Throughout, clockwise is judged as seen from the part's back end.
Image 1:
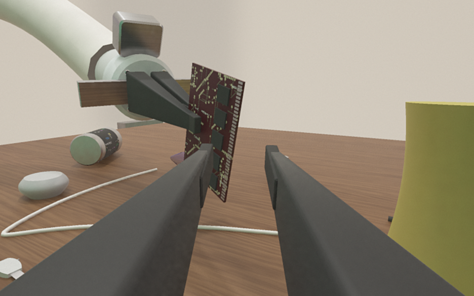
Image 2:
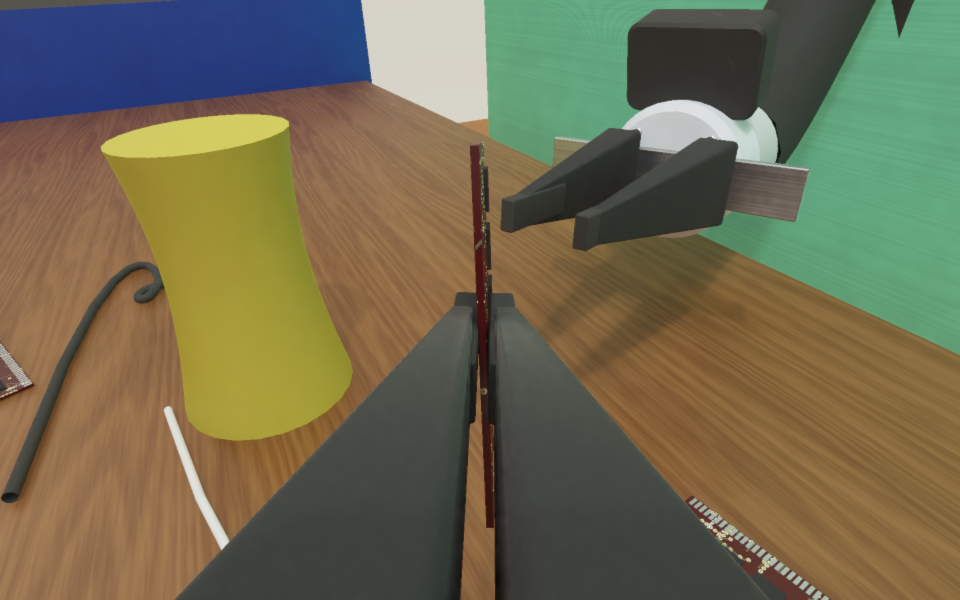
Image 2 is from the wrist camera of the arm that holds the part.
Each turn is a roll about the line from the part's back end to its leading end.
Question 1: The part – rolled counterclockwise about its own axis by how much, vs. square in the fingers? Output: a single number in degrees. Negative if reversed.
3
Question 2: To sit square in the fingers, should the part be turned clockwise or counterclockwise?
clockwise
